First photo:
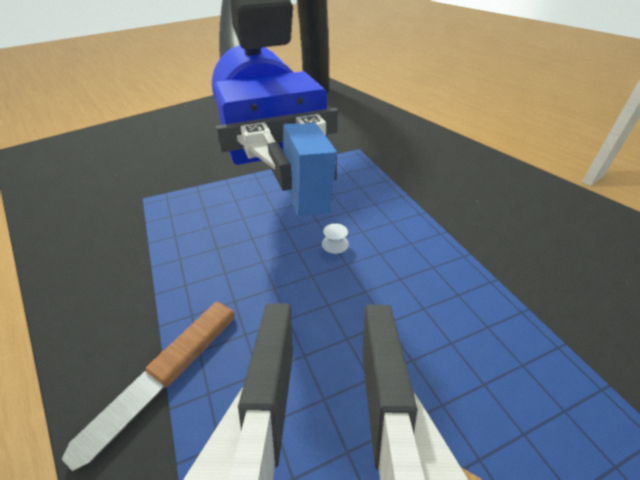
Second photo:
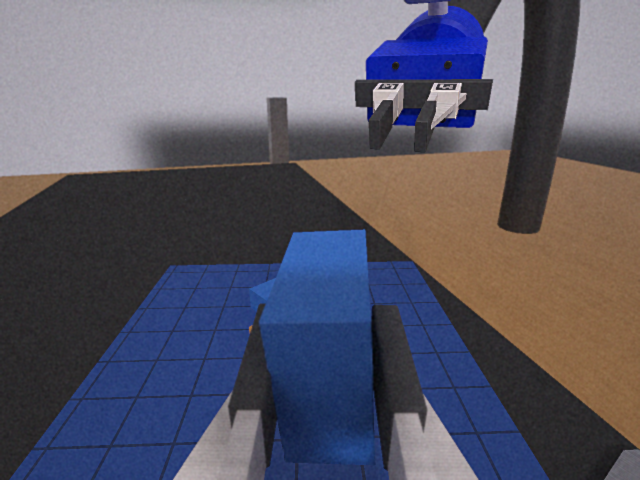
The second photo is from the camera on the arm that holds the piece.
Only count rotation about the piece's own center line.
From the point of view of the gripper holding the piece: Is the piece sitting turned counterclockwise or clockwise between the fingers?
Counterclockwise
